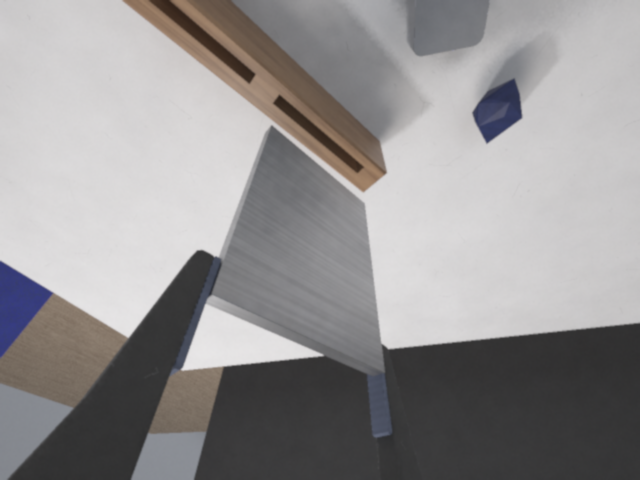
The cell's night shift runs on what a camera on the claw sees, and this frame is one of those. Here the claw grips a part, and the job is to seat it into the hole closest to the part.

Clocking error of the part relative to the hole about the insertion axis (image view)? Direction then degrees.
CW 2 deg
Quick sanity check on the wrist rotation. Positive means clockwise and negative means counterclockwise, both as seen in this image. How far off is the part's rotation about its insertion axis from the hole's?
2°
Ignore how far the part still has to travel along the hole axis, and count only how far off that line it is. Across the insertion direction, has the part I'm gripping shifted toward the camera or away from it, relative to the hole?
It has shifted away from the camera.
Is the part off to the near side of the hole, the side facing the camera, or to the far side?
far
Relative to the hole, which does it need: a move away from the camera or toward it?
toward
